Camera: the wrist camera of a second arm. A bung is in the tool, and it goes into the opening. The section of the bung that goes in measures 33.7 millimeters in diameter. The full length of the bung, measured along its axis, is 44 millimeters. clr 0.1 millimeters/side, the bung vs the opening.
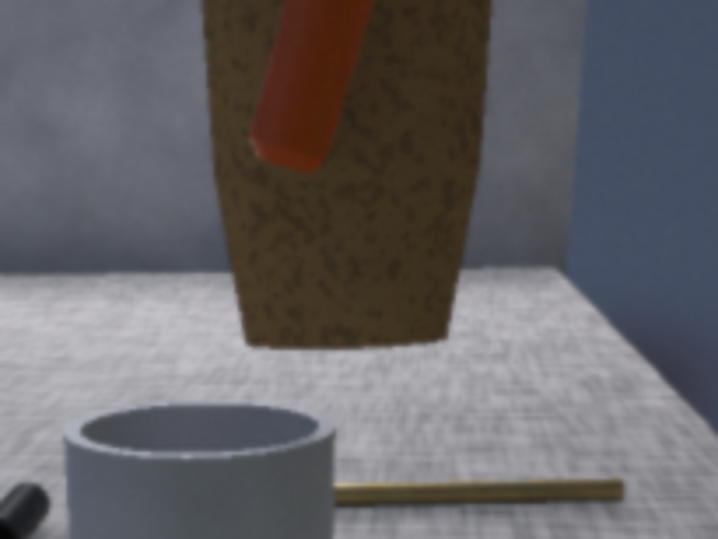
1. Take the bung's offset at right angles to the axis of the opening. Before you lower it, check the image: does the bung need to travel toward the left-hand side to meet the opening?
Yes
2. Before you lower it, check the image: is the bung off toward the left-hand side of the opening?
No
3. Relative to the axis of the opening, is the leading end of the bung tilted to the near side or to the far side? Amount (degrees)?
Near side, 3°
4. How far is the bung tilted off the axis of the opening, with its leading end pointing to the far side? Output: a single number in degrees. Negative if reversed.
-3
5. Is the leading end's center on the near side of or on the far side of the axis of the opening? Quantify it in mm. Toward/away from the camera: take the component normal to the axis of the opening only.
Unclear from this view: somewhere between 11.0 mm to the near side and 1.0 mm to the near side. I'd look again from closer, or from another side.
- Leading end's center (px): (345, 340)
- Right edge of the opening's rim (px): (318, 424)
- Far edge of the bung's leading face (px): (339, 332)
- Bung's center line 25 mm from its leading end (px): (344, 142)
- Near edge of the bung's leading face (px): (351, 349)
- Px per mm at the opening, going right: 7.0
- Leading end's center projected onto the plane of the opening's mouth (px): (343, 433)
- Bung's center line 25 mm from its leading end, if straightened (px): (349, 141)
